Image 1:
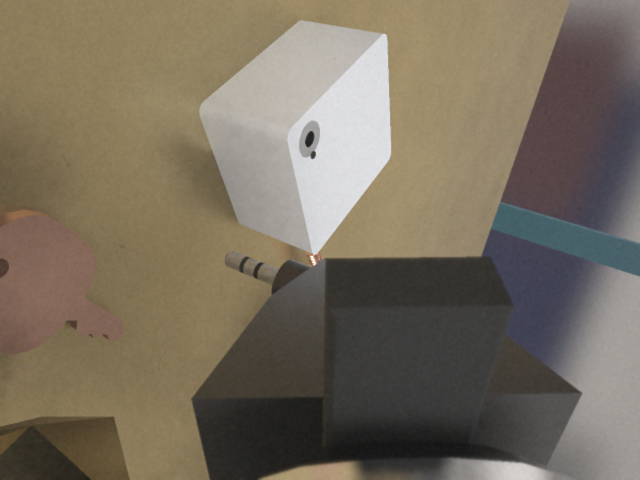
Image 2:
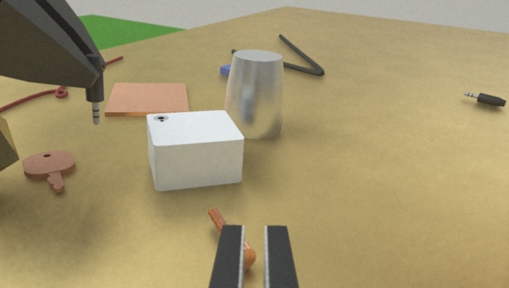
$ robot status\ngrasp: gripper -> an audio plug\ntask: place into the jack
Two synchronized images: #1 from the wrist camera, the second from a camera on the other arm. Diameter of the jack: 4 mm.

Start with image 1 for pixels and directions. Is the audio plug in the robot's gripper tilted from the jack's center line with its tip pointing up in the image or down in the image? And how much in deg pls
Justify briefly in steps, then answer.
Tip at [228, 258]
10 mm back along its center line: [267, 274]
If it were straight, that would be at [265, 275]
The difference has a component of 1.2 px up in the image
At about 4.93 px/mm, that's 1.2 / 4.93 = 0.2 mm
Its back end leans asin(0.2 / 10) = 1° that way, so its tip points down in the image
Answer: Down, 1 degree
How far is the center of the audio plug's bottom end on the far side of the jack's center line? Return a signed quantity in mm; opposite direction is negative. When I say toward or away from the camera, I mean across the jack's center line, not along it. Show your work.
Image 1: tip at [228, 258], jack at [309, 139]
Image 2: tip at [96, 123], jack at [161, 118]
Let g be the gap along the axis, d the offset away from image 1's camera, and s the offset downward in image 1
s ≈ 31.1 mm
In image 1 it looks -9.8 mm out along the axis: 0.86 g + 0.5 d - 0.07 s = -9.8
In image 2 it looks -2.4 mm out along the axis: 0.93 g - 0.28 d - 0.26 s = -2.4
Solving: g = 1.0 mm, d = -17.0 mm
Answer: -17.0
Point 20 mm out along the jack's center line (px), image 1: [385, 161]
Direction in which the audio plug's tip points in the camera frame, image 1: [-0.86, -0.31, 0.40]
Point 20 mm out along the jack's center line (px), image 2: [159, 85]
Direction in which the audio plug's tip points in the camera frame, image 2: [-0.13, 0.89, 0.44]
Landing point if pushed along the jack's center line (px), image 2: [96, 125]
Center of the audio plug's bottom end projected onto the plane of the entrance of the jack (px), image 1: [224, 256]
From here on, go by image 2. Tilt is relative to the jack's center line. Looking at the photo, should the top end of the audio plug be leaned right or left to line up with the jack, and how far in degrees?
Left, 3°
